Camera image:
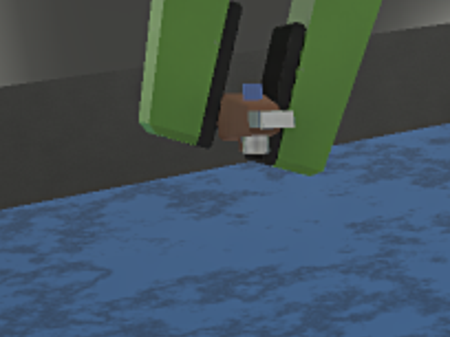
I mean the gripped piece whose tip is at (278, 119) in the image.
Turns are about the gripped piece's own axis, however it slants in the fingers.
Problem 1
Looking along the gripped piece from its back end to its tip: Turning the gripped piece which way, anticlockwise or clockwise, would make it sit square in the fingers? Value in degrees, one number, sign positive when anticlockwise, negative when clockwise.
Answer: 17

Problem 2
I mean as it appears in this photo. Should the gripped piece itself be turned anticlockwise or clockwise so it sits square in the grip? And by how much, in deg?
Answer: Clockwise, 17°

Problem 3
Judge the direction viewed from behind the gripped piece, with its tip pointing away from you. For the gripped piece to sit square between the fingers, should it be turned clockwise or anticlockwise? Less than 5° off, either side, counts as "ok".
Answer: Anticlockwise

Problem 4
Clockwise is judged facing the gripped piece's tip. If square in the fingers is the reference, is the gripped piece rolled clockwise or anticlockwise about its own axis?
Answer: Anticlockwise

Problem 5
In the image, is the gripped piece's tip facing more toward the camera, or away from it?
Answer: Toward
